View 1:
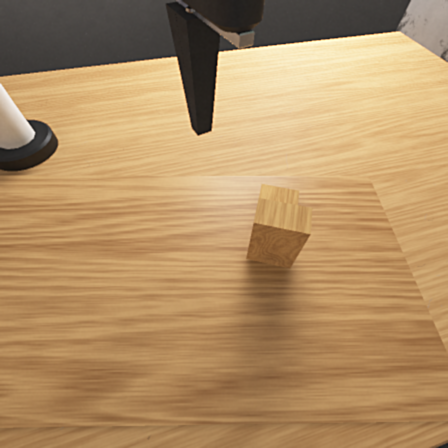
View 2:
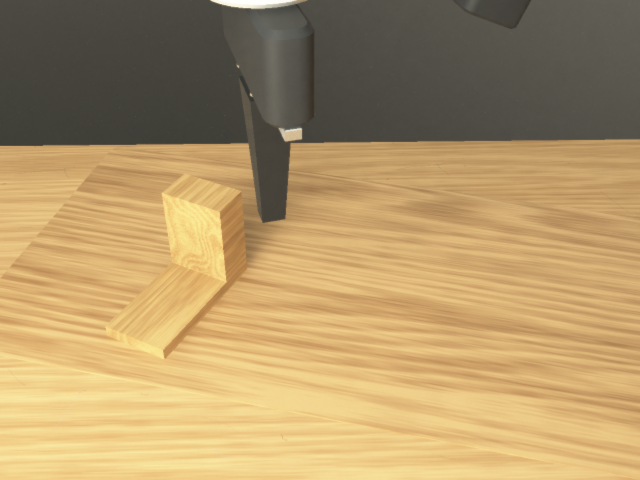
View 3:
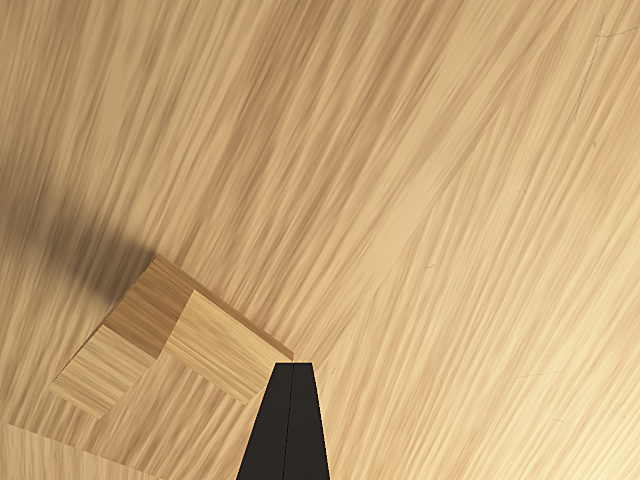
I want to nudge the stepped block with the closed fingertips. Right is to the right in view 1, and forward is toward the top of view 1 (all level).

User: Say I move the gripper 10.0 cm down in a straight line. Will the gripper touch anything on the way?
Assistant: No.
